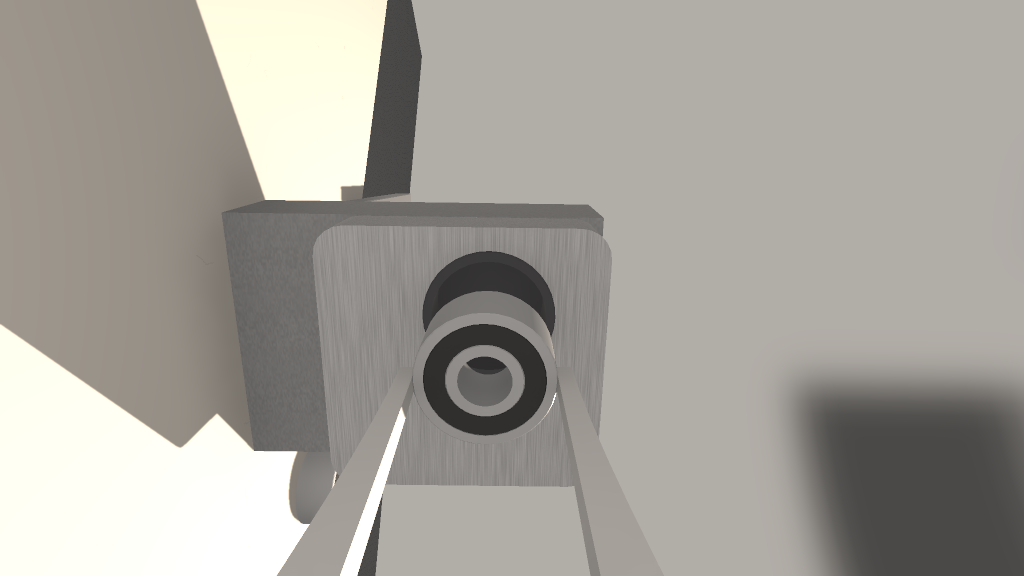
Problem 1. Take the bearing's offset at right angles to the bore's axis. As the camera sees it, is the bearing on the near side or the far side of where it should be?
the far side
